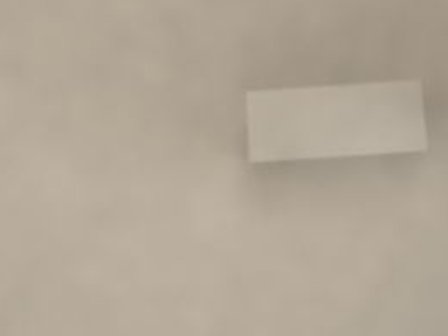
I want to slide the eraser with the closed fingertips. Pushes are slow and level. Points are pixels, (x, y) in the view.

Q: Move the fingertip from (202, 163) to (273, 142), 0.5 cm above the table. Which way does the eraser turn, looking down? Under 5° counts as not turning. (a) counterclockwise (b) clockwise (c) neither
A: c
